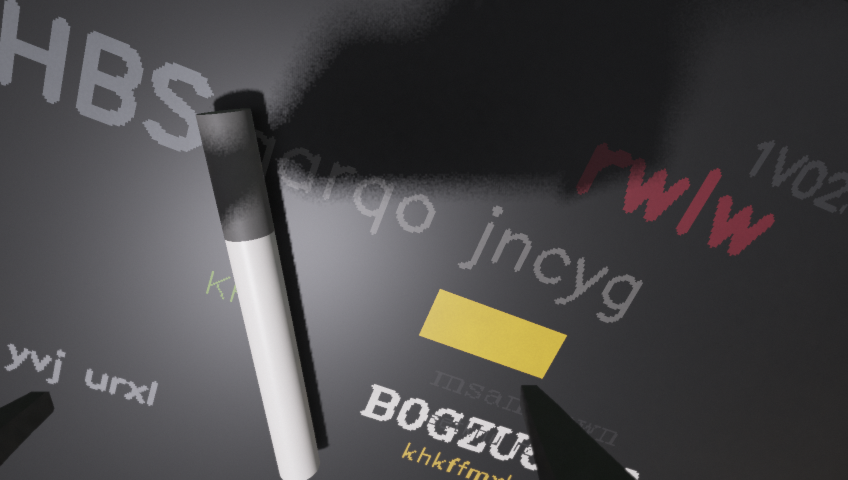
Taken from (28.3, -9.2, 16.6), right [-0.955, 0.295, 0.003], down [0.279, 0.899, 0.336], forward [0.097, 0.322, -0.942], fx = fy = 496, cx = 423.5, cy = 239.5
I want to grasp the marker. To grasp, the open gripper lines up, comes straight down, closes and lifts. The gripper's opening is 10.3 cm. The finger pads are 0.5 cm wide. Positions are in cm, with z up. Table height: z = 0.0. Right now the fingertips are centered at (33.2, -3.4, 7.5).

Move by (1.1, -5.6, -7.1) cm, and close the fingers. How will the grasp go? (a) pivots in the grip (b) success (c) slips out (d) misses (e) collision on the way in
b
